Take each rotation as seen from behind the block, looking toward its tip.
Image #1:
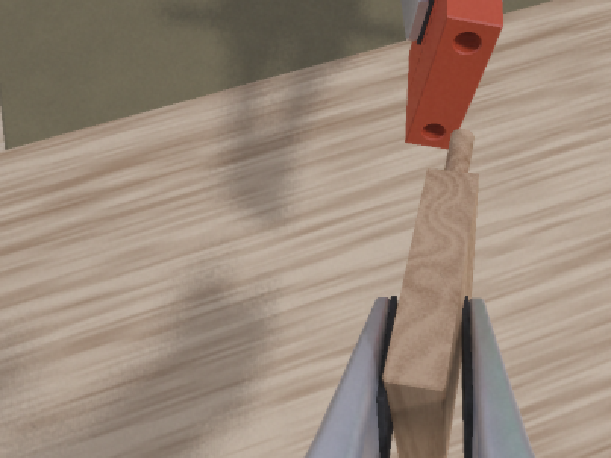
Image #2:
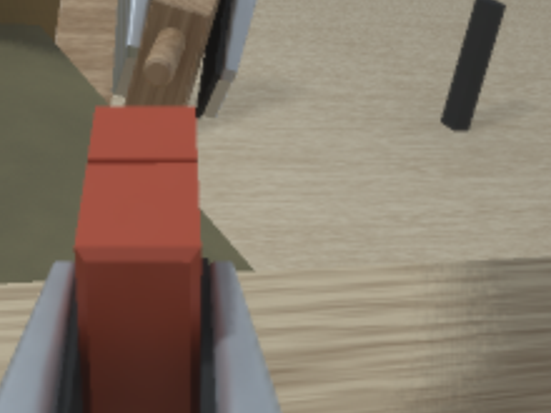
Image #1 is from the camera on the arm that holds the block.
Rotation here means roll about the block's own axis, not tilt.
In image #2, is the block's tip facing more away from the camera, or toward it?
Toward
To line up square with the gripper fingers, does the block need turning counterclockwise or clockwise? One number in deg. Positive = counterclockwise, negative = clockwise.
0
